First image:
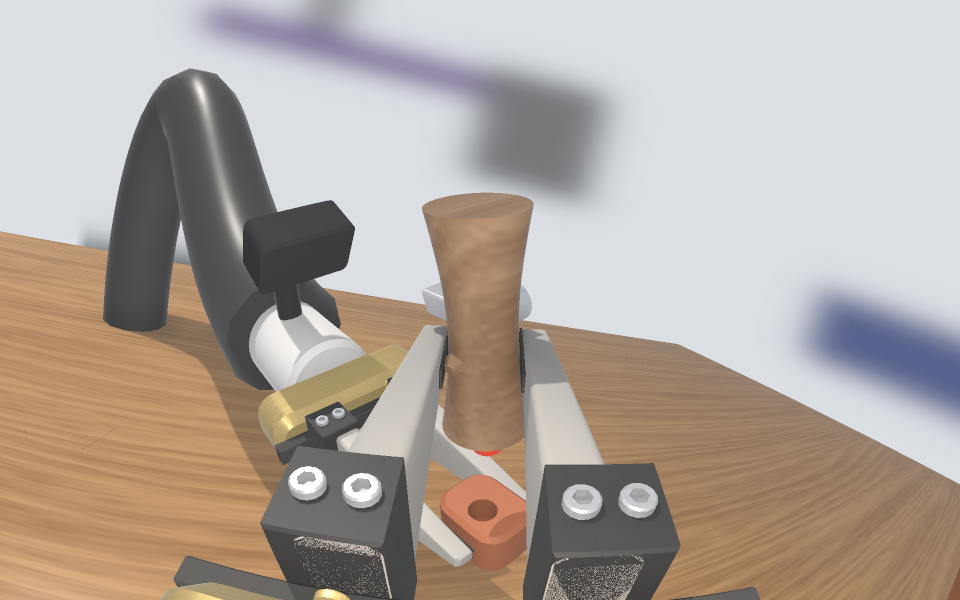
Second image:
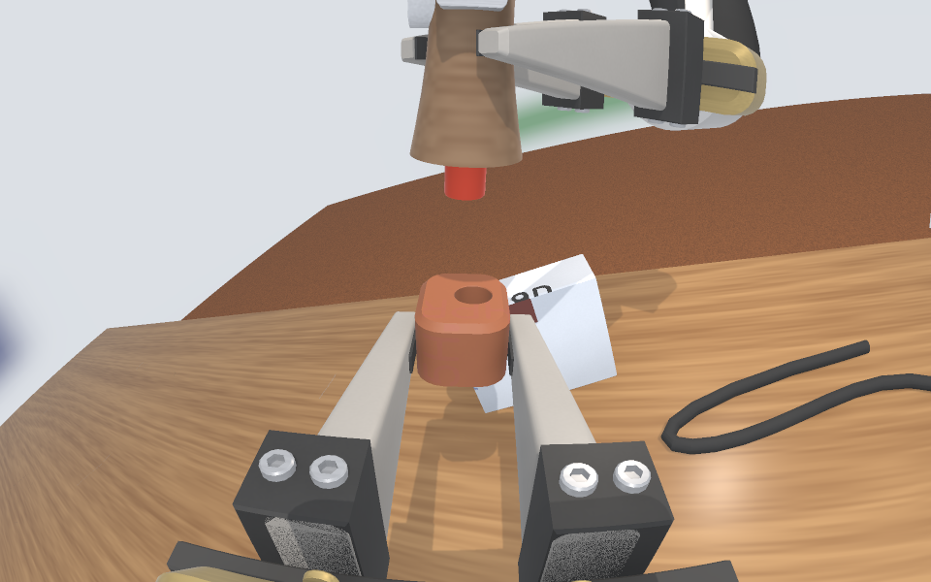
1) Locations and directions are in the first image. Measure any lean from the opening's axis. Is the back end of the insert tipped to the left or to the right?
left
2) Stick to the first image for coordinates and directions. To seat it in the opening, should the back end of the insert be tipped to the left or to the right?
right
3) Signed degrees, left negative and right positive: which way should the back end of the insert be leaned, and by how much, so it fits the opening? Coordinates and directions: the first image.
+2°
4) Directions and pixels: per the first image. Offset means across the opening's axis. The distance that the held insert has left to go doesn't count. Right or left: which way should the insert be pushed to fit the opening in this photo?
It should be pushed to the left.
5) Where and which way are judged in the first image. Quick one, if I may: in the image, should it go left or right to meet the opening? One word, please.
left
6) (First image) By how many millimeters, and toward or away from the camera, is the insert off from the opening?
3 mm away from the camera.
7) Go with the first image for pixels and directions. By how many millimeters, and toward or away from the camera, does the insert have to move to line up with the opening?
3 mm toward the camera.
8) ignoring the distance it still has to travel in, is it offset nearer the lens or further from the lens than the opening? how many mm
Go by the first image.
further from the lens, 3 mm
